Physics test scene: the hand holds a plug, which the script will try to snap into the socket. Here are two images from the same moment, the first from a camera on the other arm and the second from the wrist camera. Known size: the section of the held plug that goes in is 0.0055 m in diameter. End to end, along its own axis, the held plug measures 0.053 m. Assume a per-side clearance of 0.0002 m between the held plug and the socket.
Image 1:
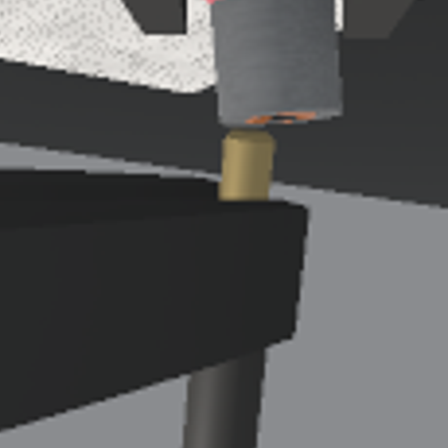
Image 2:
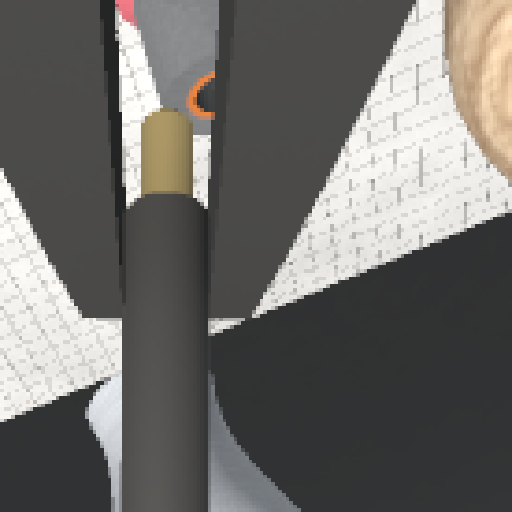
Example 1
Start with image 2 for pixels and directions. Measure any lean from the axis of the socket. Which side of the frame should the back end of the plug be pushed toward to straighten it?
Right

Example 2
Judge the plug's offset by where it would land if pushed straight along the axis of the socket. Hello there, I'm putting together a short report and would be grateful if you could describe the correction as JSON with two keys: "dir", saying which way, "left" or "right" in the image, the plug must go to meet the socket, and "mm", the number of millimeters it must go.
{"dir": "right", "mm": 6}

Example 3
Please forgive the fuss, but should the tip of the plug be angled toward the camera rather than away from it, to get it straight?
Yes
